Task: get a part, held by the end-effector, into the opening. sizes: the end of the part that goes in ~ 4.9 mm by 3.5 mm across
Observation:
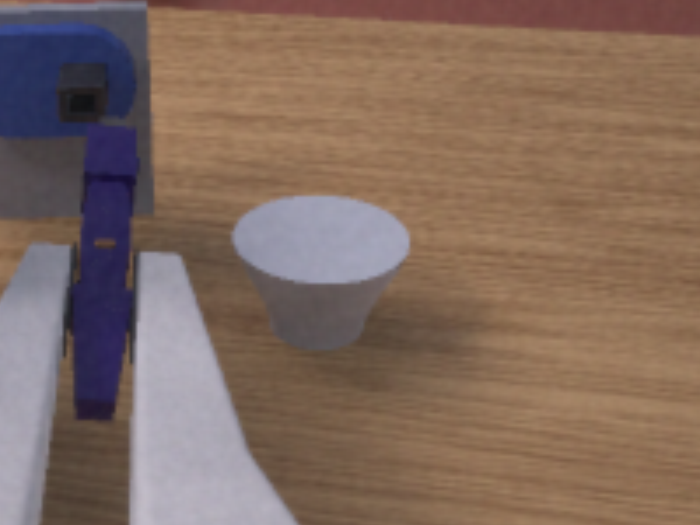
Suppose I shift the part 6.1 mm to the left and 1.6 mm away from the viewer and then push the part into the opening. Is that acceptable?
Not yet. Tilt the part's back end 2° away from the viewer, pivoting on its tip. Roll it 7° anticlockwise, as seen from its back end. Then make that move, and push it straight in.
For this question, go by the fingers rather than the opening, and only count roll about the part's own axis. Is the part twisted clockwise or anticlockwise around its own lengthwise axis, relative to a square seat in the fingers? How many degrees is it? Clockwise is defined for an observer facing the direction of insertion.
Unclear from this view: somewhere between 19° clockwise and 16° anticlockwise. I'd look again from closer, or from another side.
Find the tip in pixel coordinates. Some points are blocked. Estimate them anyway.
(112, 122)
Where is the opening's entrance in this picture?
(81, 104)
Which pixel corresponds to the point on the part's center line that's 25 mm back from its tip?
(109, 182)
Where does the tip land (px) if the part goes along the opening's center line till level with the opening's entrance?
(114, 100)
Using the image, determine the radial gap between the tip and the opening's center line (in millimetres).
6.3
